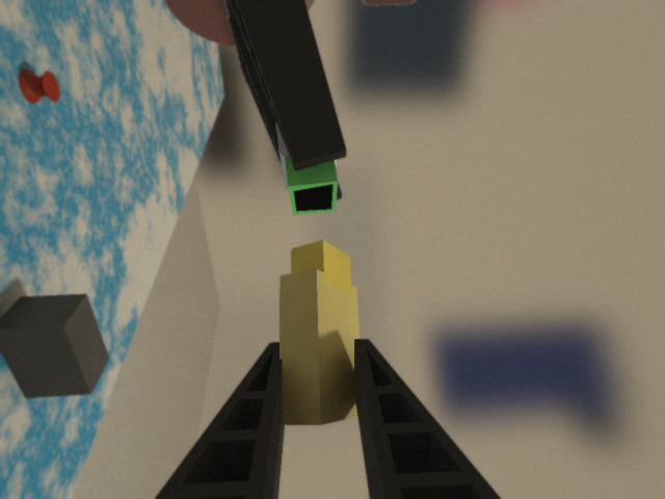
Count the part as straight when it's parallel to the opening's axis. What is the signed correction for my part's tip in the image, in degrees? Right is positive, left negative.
-5.8°
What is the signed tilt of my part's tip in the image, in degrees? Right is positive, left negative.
5.8°
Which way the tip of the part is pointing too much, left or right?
It points too much to the right.
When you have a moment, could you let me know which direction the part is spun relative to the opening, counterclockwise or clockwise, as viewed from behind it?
Counterclockwise
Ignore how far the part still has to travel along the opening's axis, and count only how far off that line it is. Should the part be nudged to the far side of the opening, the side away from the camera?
Yes
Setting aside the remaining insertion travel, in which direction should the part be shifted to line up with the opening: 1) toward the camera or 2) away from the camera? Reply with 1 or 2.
2
